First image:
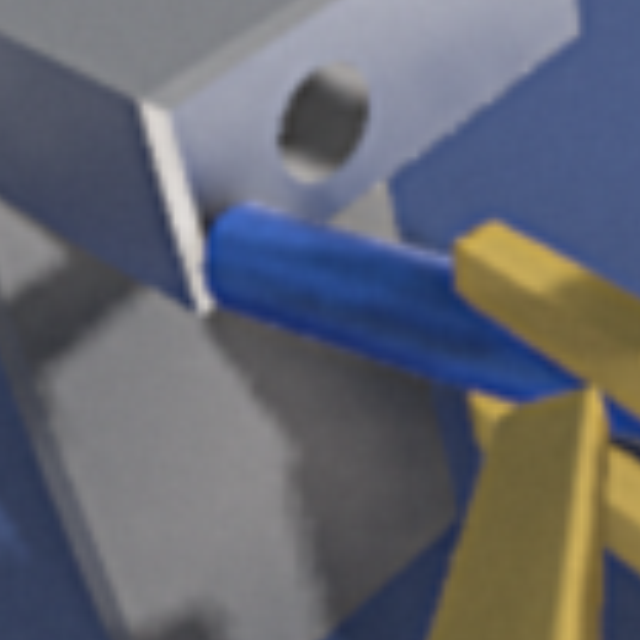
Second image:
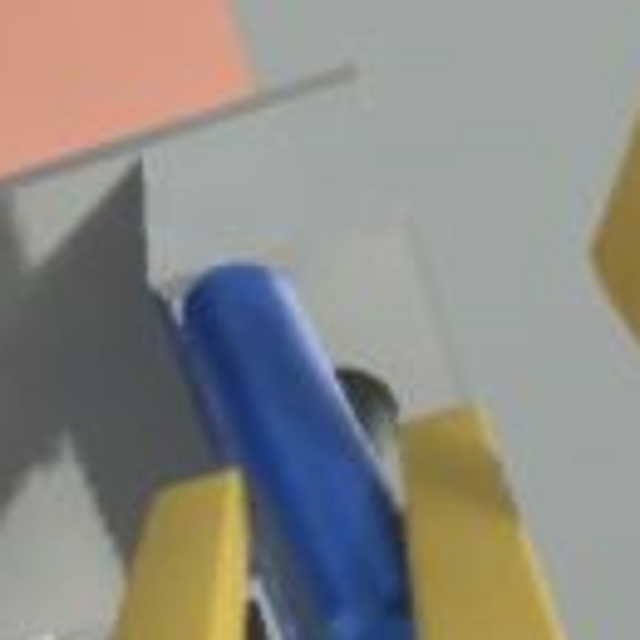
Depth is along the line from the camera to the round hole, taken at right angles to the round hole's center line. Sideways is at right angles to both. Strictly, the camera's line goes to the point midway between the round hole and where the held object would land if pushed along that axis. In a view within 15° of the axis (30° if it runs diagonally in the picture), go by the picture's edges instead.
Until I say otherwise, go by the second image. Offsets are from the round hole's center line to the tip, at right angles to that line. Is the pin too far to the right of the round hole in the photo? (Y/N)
N
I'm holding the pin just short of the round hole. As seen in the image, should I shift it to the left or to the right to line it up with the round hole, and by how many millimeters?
To the right, 7.1 mm
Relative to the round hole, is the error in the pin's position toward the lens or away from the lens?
Toward the lens
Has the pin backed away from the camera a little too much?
No
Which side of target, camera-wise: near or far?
Near.
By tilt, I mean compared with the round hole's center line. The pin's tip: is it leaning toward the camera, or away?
toward
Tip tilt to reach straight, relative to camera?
4° away from the camera.
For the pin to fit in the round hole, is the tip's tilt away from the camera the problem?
No
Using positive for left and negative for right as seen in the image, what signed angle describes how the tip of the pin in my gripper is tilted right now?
6°
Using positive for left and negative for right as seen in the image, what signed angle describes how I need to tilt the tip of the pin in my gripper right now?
-6°
